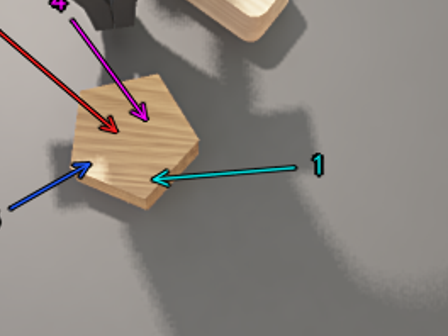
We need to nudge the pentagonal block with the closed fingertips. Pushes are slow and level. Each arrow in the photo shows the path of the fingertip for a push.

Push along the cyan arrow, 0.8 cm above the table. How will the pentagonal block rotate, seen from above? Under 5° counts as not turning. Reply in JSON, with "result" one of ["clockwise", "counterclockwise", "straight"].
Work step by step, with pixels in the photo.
The push goes from [294, 167] to [154, 179].
In the photo, it goes mostly left.
The center of mass is at [132, 141].
The push's line passes below the center of mass.
Pushing left, below the center of mass, turns it clockwise.
Answer: {"result": "clockwise"}
